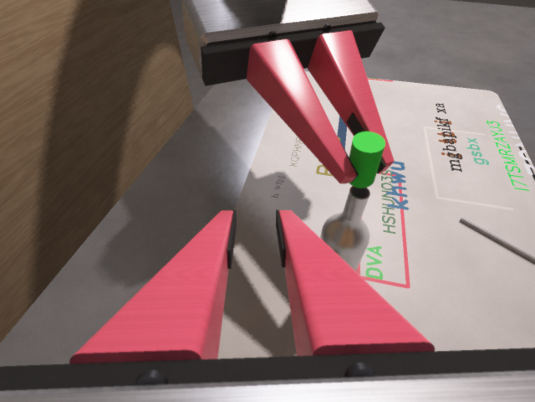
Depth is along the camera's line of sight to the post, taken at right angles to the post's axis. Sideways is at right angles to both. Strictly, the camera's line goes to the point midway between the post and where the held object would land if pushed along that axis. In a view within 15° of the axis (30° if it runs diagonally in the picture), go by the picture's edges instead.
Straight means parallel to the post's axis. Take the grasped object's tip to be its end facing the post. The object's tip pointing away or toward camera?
away

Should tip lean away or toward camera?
toward

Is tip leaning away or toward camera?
away

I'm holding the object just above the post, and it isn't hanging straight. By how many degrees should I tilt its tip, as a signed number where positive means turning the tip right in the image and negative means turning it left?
-2.9°

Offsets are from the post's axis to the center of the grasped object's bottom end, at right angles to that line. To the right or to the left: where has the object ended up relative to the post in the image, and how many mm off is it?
To the left, 2 mm
